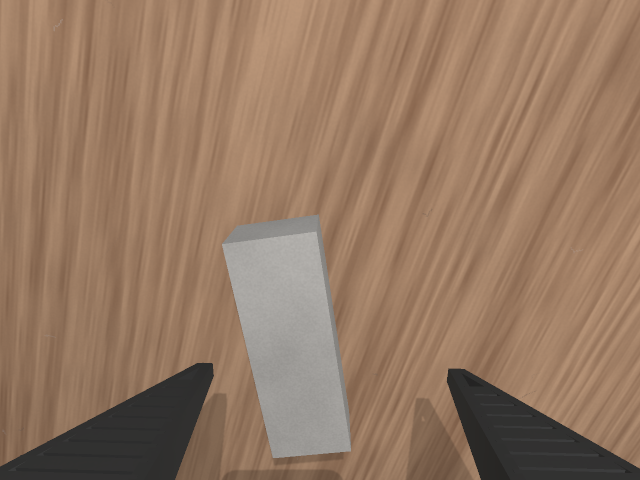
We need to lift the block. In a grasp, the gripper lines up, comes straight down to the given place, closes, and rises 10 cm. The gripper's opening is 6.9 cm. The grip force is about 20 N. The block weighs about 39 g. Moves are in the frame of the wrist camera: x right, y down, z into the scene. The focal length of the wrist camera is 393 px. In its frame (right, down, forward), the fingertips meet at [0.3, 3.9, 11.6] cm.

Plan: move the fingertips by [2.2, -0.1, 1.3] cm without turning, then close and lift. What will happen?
A finger hits the block on the way in.

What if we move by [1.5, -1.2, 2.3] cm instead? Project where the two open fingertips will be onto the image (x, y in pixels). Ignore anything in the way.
[273, 315] and [469, 319]

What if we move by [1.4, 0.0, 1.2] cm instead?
[267, 357] and [480, 362]
